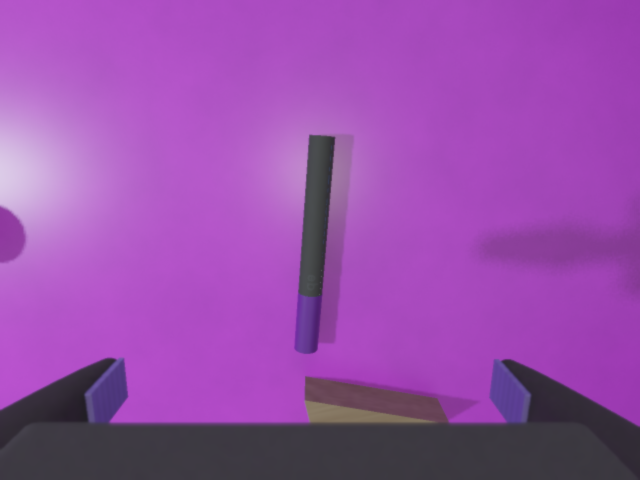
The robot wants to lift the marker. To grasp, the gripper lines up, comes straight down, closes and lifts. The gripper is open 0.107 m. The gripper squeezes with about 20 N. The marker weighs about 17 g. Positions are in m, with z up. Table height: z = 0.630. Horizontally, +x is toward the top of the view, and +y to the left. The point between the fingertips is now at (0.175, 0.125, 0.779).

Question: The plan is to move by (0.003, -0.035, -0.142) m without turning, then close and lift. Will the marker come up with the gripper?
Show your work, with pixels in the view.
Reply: Open fingertips: (283, 248) and (448, 250)
Their height above the table: 0.007 m
Way in: clear.
The fingers overlap it by 0.009 m from their tips.
Width at the pads: 0.015 m
Once gripped, the pads press on it head-on.
Weight: about 17 g
Center of mass: (313, 248), 0.000 m horizontally from the middle of where it's gripped
The pads can hold that.
Answer: Yes.
